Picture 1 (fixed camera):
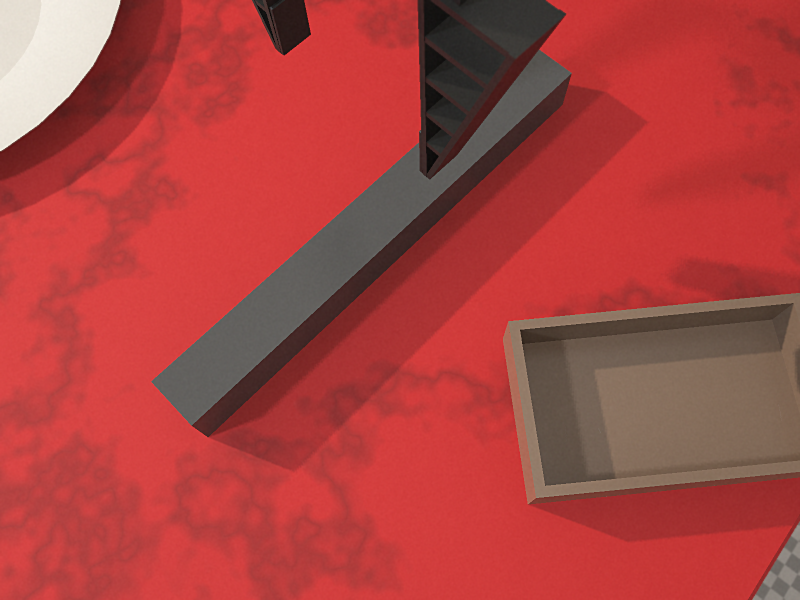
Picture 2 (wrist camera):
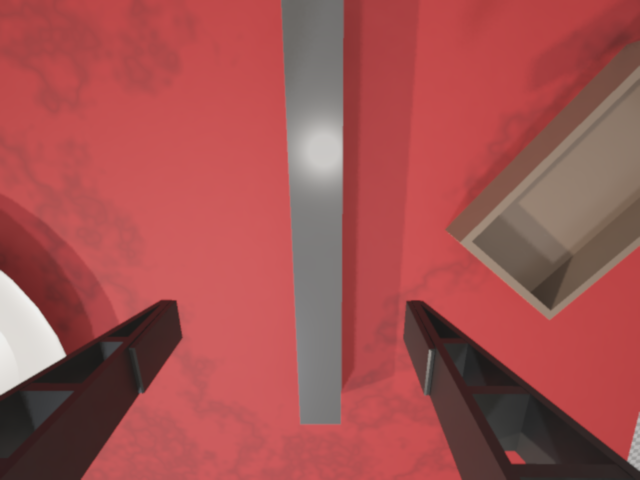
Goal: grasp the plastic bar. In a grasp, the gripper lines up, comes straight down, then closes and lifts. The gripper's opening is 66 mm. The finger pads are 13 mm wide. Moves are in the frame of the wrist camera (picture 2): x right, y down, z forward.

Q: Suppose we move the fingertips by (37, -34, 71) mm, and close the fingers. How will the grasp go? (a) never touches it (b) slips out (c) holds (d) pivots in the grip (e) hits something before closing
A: e
